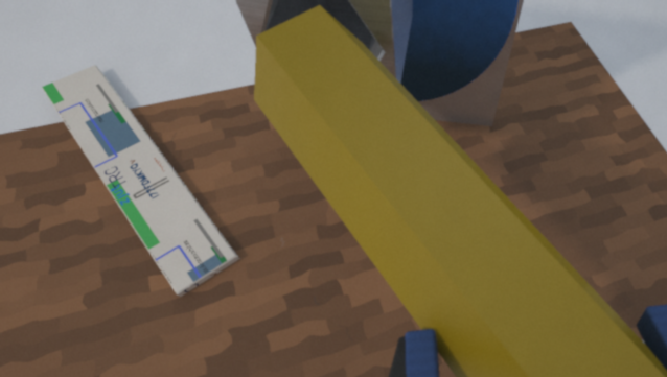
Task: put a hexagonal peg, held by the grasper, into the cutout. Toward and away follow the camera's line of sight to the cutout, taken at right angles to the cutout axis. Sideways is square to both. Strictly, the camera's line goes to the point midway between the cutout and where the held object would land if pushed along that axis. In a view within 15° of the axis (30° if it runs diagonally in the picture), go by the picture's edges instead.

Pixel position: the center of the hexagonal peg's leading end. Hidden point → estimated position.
[308, 68]
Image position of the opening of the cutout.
[322, 44]
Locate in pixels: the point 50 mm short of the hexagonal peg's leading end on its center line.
[393, 170]
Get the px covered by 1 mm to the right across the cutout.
3.2
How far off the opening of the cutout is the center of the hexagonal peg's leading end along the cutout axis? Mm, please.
15 mm
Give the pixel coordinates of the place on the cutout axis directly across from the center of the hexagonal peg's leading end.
[313, 75]
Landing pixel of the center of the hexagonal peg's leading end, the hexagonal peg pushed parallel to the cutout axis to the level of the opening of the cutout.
[318, 37]
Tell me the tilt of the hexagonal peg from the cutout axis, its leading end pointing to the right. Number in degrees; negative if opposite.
-35.7
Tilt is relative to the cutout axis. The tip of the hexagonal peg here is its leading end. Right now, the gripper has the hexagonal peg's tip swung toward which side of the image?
Left
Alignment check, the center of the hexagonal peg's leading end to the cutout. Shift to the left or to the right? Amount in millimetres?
right, 2 mm
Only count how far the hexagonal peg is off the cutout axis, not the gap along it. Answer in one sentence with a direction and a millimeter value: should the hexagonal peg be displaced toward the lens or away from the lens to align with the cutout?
It should be displaced 2 mm away from the lens.
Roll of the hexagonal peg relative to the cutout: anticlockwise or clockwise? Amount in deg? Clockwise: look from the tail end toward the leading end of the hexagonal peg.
anticlockwise, 5.5°
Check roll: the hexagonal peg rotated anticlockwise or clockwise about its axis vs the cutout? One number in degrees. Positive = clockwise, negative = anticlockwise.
-5.5
